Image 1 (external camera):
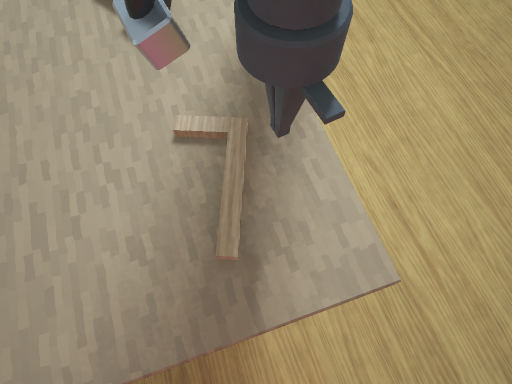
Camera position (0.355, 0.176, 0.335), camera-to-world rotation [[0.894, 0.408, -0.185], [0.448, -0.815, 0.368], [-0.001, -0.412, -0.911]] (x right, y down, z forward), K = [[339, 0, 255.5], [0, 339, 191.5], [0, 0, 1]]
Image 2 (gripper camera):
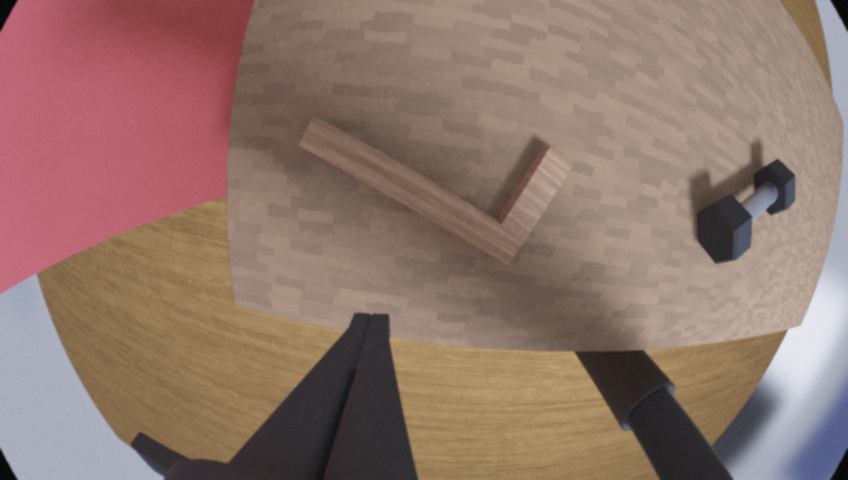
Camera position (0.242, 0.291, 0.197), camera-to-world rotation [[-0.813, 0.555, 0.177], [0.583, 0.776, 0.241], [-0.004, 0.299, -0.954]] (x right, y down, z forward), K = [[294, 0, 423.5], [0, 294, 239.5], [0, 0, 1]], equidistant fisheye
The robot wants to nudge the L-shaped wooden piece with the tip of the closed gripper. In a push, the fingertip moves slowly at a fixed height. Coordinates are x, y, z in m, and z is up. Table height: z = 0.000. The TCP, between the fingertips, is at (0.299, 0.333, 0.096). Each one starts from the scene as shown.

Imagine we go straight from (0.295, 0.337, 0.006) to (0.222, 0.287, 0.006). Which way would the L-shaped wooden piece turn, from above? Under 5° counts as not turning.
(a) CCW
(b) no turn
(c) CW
c

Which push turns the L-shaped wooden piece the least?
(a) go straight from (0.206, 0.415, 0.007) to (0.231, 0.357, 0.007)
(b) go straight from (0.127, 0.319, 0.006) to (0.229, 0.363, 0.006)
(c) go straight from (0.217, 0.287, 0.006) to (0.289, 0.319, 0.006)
(a)

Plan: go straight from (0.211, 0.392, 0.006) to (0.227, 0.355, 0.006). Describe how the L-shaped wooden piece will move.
It slides along with almost no turn.

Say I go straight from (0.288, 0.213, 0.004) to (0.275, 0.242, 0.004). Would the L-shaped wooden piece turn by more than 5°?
No.

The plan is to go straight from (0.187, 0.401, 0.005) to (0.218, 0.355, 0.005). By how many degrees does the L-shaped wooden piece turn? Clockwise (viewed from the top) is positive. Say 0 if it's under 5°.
0

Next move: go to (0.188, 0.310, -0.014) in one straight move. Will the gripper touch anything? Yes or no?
Yes
